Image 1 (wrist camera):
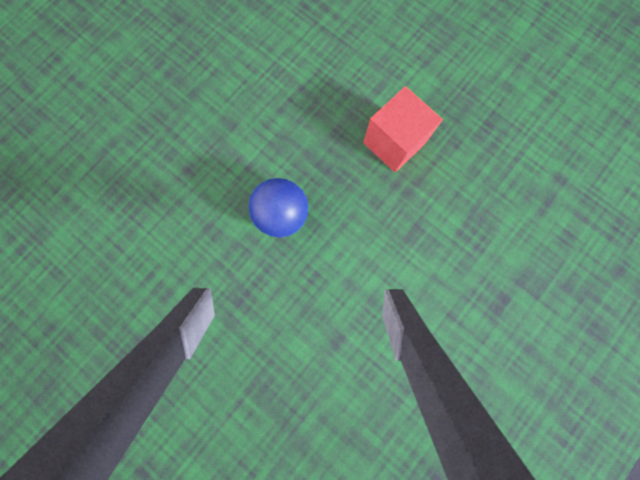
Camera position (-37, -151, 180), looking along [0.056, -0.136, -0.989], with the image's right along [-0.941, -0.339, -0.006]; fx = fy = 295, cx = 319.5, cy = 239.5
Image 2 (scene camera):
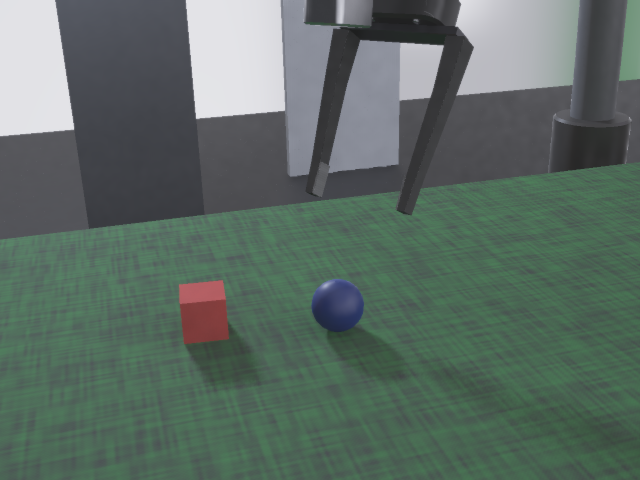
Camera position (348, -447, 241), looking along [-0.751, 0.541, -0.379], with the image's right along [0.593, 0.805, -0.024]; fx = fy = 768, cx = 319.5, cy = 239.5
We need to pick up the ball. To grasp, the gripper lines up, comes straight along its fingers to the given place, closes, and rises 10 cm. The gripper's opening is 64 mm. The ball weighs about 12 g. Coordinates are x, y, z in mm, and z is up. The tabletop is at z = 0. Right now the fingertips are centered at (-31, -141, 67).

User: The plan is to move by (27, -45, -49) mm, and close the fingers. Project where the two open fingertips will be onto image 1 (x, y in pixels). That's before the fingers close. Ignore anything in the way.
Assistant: (230, 203) and (343, 204)

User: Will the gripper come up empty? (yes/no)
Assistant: no

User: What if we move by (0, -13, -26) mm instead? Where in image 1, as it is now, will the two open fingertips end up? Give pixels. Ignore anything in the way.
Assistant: (243, 272) and (380, 273)

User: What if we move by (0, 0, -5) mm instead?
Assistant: (218, 300) and (380, 301)

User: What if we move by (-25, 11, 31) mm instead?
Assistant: (240, 381) and (485, 383)

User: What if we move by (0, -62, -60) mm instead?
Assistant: (288, 197) and (394, 198)

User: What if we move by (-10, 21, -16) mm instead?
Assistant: (229, 356) and (382, 357)

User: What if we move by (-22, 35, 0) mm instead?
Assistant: (231, 416) and (411, 417)
